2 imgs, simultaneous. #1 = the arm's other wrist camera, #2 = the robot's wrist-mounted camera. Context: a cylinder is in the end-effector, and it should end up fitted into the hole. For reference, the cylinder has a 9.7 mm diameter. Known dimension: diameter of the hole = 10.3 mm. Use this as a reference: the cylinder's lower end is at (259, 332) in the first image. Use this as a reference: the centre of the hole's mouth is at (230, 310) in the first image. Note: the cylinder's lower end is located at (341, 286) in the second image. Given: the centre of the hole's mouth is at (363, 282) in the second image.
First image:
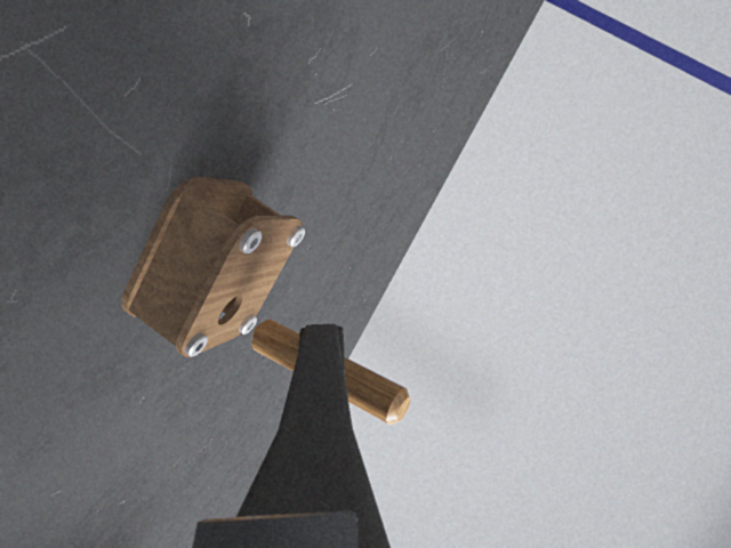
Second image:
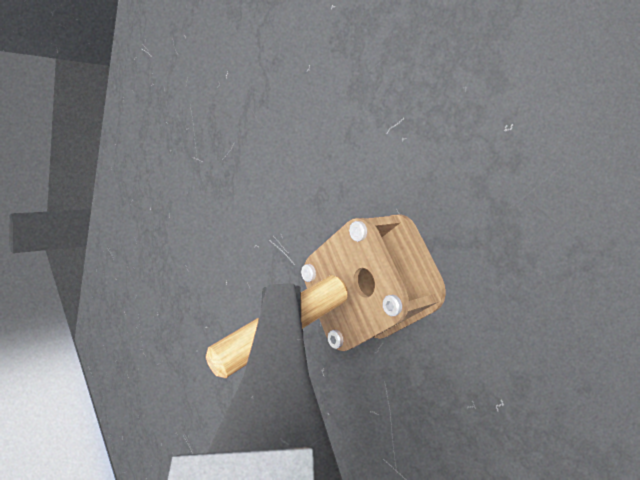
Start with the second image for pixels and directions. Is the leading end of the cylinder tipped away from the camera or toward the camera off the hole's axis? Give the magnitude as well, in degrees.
toward, 10 degrees
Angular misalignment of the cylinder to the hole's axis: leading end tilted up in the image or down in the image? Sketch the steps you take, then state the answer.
Leading end at (341, 286)
30 mm back along its center line: (264, 333)
If it were straight, that would be at (262, 303)
The difference has a component of 30.4 px down in the image
At about 3.51 px/mm, that's 30.4 / 3.51 = 8.7 mm
Its rear end leans asin(8.7 / 30) = 17° that way, so its leading end points up in the image
Answer: up
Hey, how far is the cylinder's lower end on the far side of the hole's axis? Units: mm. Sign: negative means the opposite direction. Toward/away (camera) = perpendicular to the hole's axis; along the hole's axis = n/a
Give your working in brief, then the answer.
The second image: leading end at (341, 286), hole at (363, 282)
The first image: leading end at (259, 332), hole at (230, 310)
Let g be the gap along the axis, d the offset away from the second image's camera, and s the offset downward in the second image
s ≈ -0.5 mm
In the second image it looks 7.5 mm out along the axis: 0.72 g + 0.69 d = 7.5
In the first image it looks 0.3 mm across the axis (down is positive): -0.98 d + 0.19 s = 0.3
Solving: g = 10.8 mm, d = -0.4 mm
Answer: -0.4
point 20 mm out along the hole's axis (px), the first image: (285, 350)
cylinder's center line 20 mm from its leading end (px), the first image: (315, 362)
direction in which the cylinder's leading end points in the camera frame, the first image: [-0.82, -0.34, 0.46]
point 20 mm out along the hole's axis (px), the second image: (318, 292)
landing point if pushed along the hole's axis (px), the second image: (364, 281)
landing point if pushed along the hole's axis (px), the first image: (230, 311)
